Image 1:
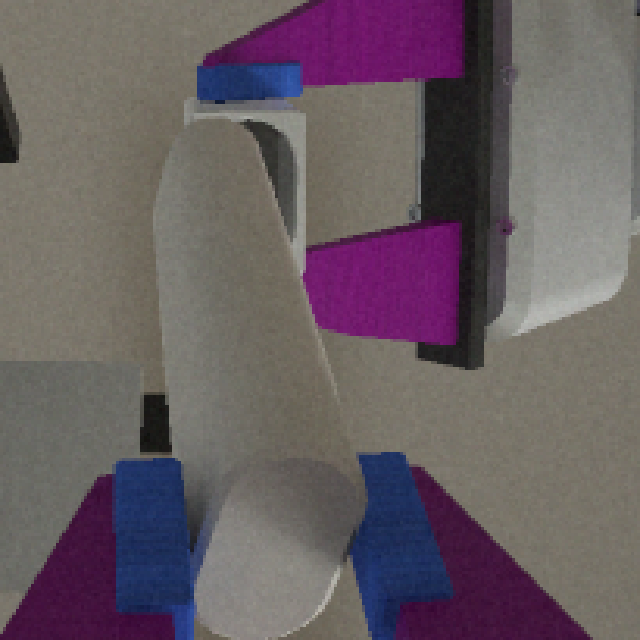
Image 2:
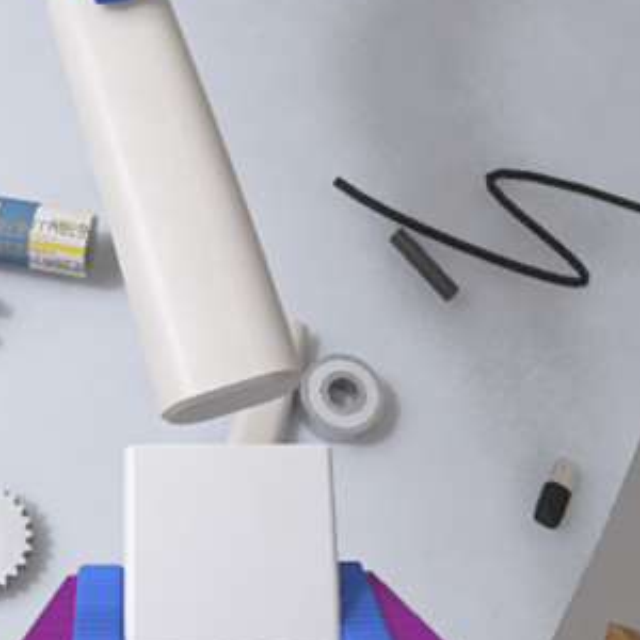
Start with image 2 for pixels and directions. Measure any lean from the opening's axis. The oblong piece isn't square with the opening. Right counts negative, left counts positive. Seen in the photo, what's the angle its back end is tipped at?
14°
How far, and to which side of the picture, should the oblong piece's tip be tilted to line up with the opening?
14° to the left
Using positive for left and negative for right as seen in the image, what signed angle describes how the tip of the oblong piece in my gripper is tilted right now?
-14°
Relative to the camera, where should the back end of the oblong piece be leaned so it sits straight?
Away from the camera
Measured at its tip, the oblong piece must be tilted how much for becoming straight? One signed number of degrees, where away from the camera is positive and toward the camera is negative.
-3°
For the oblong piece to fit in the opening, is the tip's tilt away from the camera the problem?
Yes
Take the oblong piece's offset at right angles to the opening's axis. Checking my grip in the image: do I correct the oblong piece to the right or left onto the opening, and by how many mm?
Left, 2.2 mm
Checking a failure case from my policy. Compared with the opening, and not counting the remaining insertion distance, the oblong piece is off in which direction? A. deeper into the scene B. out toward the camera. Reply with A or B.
A
